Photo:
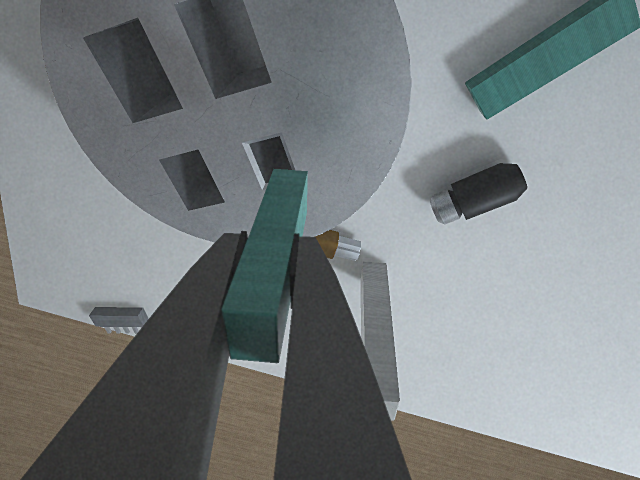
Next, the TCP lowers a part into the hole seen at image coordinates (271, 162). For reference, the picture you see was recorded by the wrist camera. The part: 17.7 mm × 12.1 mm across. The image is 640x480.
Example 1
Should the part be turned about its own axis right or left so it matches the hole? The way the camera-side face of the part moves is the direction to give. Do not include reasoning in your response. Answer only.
Left
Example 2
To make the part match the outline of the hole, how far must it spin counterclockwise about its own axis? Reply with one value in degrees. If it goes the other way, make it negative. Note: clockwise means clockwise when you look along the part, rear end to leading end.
19
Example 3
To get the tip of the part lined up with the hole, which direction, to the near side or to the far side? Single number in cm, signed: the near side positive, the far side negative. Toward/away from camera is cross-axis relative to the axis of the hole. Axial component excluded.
-0.83
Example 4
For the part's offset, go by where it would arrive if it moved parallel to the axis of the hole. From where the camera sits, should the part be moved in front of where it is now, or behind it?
behind
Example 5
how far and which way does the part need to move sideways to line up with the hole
10.9 mm left
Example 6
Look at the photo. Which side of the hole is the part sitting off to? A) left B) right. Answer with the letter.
B
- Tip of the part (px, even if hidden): (291, 191)
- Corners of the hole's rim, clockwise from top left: (247, 145), (278, 137), (294, 178), (264, 185)
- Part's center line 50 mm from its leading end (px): (265, 288)
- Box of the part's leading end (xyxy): [275, 169, 306, 211]
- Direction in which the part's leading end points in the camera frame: [0.07, -0.60, 0.79]
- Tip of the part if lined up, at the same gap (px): (256, 199)
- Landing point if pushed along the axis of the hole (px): (300, 154)
